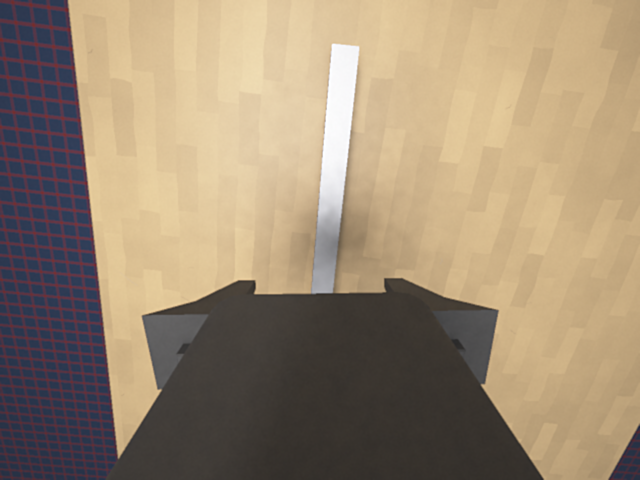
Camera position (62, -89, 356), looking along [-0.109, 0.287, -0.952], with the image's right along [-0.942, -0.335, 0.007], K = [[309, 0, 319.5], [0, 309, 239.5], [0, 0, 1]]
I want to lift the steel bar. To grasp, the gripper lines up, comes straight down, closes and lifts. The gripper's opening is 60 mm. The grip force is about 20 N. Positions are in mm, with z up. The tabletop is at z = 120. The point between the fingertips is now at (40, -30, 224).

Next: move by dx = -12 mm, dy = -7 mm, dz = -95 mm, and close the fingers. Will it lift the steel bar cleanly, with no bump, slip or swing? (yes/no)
yes

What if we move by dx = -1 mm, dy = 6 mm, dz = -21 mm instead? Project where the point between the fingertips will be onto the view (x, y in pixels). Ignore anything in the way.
(318, 275)

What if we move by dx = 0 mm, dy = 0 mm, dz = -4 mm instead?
(319, 278)

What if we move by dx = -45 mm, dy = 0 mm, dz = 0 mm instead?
(407, 310)

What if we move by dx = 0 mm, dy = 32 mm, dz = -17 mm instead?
(300, 319)

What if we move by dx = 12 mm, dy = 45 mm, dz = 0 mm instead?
(267, 351)

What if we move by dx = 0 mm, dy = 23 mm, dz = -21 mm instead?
(306, 301)

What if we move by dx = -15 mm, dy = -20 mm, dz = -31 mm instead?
(357, 234)
